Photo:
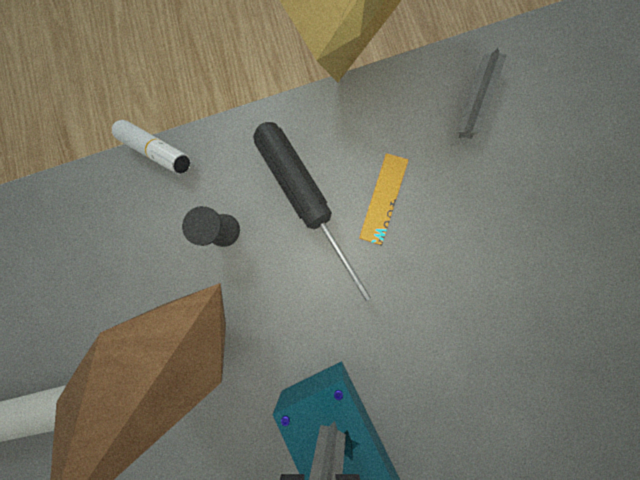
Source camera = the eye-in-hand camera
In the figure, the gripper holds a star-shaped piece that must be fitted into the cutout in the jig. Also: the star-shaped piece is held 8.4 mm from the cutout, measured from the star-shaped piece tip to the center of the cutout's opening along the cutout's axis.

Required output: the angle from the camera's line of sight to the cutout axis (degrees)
39.8 degrees

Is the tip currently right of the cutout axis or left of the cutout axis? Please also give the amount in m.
Left, 0.0063 m

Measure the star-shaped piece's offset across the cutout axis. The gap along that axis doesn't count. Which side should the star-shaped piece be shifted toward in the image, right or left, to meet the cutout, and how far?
Right, 6.3 mm

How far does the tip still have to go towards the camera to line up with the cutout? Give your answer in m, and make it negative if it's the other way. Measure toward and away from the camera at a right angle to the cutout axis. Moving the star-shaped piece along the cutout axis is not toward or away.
-0.0129

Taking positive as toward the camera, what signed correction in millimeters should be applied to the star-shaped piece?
-12.9 mm

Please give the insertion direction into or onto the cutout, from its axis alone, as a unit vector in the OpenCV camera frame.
[0.07, 0.06, 1.00]

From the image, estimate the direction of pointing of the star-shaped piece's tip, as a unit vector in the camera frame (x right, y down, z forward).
[0.18, 0.00, 0.98]

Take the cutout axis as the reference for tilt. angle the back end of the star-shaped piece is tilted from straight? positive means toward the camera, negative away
-3.4°

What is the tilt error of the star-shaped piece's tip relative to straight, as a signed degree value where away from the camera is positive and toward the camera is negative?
-3.4°

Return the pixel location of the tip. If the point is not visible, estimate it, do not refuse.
[332, 432]

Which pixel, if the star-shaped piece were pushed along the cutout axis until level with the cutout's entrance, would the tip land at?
[332, 419]

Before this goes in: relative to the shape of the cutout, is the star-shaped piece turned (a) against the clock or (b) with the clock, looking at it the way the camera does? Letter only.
b

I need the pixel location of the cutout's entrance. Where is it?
[344, 445]

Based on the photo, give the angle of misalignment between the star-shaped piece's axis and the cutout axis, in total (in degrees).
7.1 degrees
